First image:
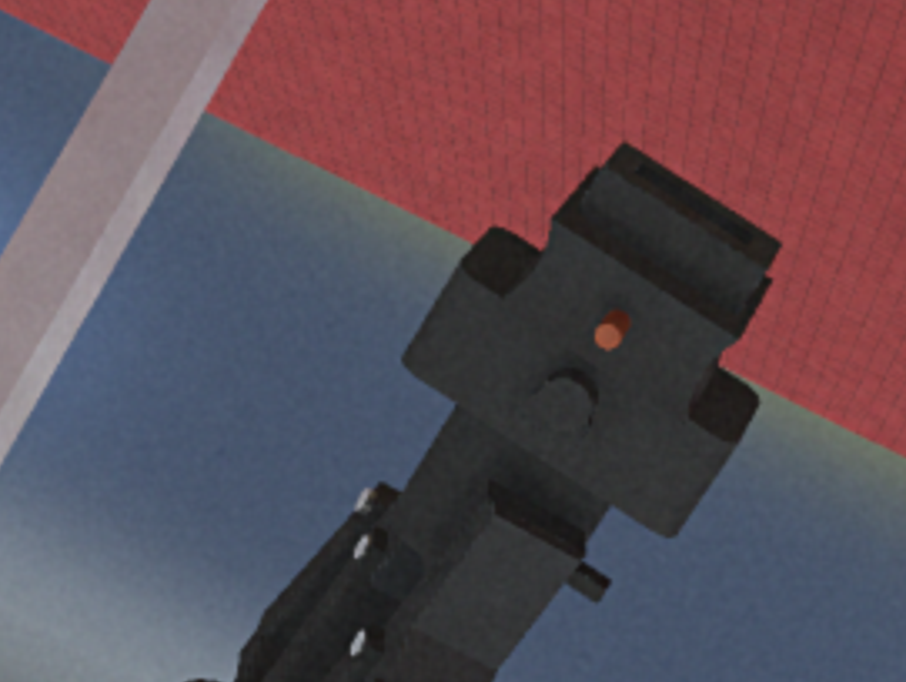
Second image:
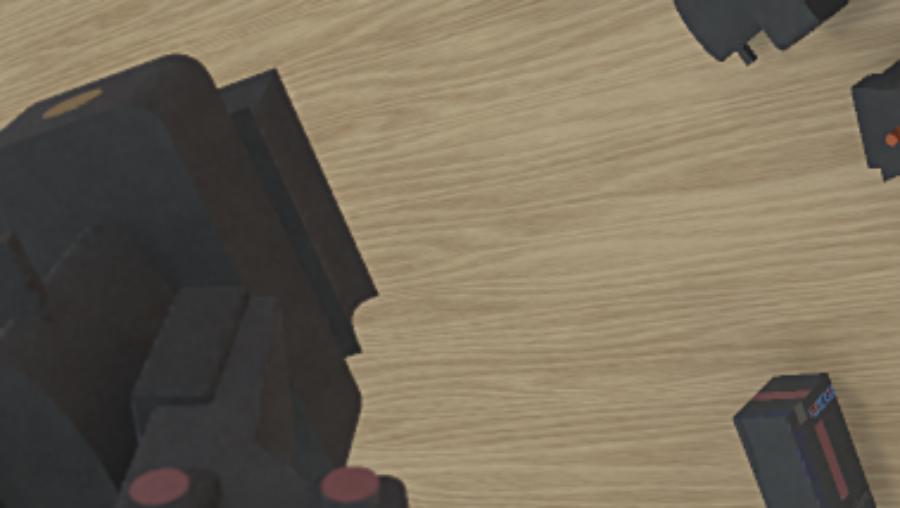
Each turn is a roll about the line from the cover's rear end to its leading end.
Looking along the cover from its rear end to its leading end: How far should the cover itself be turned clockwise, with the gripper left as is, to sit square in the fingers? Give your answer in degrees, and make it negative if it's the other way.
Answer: 19

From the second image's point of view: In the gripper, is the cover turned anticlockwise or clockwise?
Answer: Anticlockwise

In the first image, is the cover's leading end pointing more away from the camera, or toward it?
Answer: Toward

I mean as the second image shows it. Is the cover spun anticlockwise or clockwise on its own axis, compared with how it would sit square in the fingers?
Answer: Anticlockwise
